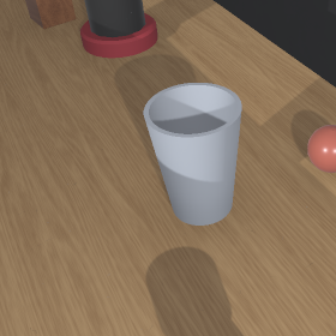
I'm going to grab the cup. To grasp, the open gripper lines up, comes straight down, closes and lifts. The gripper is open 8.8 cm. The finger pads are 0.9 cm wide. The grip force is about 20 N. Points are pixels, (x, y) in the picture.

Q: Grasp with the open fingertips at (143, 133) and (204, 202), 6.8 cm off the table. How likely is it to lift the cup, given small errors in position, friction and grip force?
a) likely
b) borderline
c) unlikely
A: c
